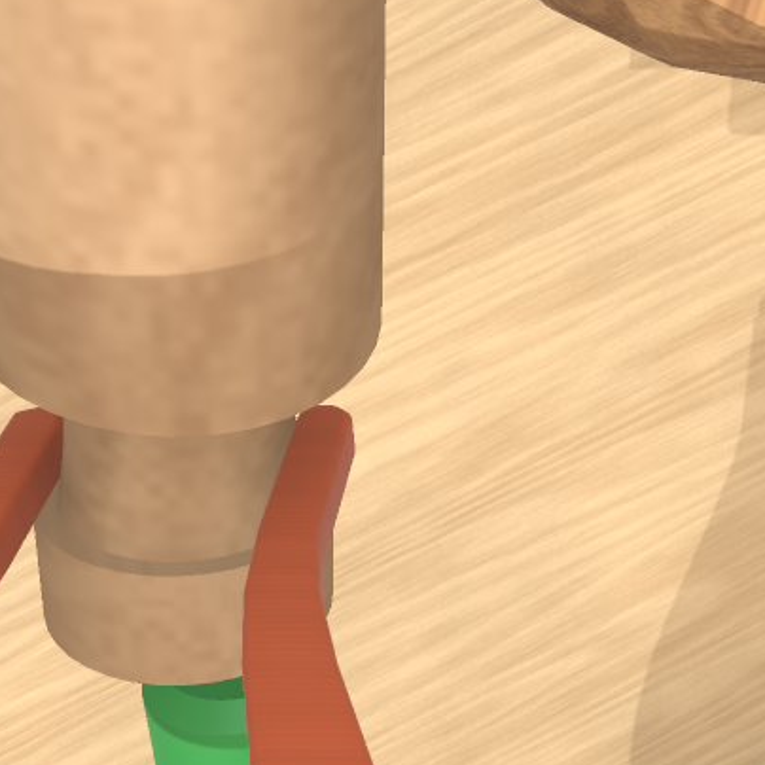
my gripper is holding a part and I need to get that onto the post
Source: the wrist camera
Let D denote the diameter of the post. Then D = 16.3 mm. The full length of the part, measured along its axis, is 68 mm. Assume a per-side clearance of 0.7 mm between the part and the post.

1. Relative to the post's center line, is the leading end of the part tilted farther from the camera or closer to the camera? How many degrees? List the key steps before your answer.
Leading end at [191, 599]
30 mm back along its center line: [172, 267]
If it were straight, that would be at [136, 264]
The difference has a component of 5.1 px closer to the camera
At about 5.5 px/mm, that's 5.1 / 5.5 = 0.9 mm
Its rear end leans asin(0.9 / 30) = 2° that way, so its leading end points farther from the camera
So: 2 degrees farther

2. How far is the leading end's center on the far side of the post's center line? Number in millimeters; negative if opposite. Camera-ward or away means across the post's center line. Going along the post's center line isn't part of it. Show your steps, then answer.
Leading end at [191, 599], post at [237, 654]
Gap along the axis ≈ 7.1 mm
Pushed straight on, it lands at [203, 668]
Its miss has a component of 8.3 px closer to the camera
Scale that way ≈ 7.06 px/mm
Offset = 8.3 / 7.06 = 1.2 mm
So: -1.2

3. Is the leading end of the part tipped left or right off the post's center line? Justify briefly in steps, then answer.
Leading end at [191, 599]
30 mm back along its center line: [172, 267]
If it were straight, that would be at [136, 264]
The difference has a component of 36.0 px right
At about 14.22 px/mm, that's 36.0 / 14.22 = 2.5 mm
Its rear end leans asin(2.5 / 30) = 5° that way, so its leading end points left
So: Left

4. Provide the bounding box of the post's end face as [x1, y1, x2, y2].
[162, 611, 310, 700]

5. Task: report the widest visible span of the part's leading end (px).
288

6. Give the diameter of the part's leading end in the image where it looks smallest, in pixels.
164

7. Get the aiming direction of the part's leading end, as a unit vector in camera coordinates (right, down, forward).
[-0.09, 0.86, 0.50]
